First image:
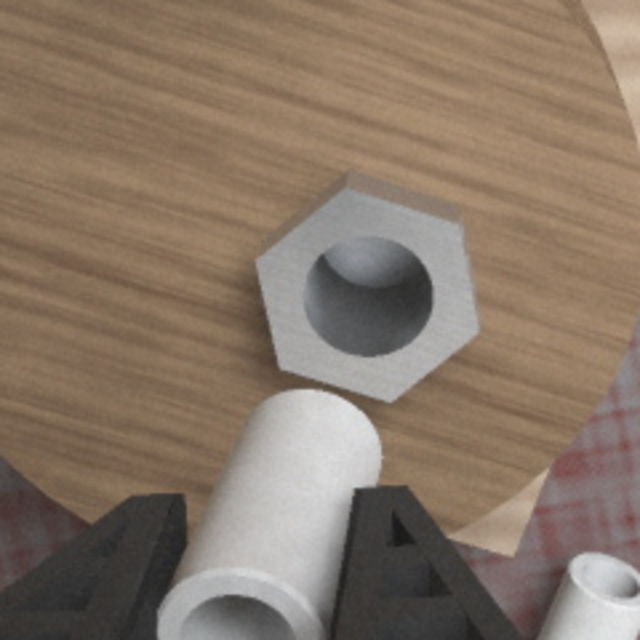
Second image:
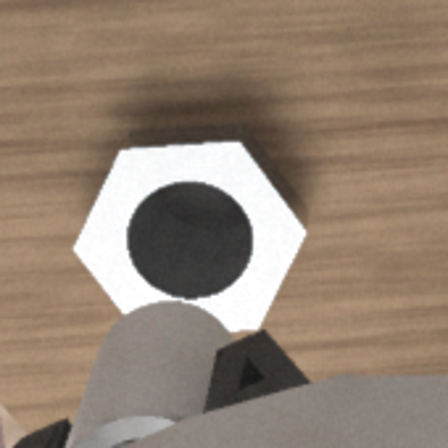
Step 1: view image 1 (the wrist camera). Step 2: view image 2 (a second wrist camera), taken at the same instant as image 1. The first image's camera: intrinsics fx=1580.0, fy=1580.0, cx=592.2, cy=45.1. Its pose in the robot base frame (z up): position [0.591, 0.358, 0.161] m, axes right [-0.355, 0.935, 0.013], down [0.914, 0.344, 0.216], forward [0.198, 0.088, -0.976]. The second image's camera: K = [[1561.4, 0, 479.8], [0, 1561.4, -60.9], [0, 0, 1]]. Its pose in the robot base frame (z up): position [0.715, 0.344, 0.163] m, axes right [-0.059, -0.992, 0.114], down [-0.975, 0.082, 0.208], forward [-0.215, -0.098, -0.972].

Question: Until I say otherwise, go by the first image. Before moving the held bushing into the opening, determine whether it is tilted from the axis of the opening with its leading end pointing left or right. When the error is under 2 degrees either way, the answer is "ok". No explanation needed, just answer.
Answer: right
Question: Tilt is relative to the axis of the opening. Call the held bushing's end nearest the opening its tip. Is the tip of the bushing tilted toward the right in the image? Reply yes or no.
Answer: yes
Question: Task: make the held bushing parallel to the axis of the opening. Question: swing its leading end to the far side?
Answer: yes
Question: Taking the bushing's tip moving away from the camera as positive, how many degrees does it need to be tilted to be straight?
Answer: 6°
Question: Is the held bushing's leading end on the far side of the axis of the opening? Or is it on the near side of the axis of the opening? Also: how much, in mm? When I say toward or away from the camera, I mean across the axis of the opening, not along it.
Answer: 1.1 mm to the far side
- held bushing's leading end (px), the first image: [310, 452]
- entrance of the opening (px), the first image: [368, 297]
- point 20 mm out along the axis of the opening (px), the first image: [355, 387]
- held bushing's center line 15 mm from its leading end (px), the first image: [266, 569]
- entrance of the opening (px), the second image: [190, 240]
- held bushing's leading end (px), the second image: [168, 368]
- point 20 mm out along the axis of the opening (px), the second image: [159, 331]
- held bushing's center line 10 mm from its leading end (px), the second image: [157, 417]
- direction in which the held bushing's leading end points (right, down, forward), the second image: [-0.12, -0.10, 0.99]
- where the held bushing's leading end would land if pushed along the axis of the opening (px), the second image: [213, 224]
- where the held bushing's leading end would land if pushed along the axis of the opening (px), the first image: [339, 303]
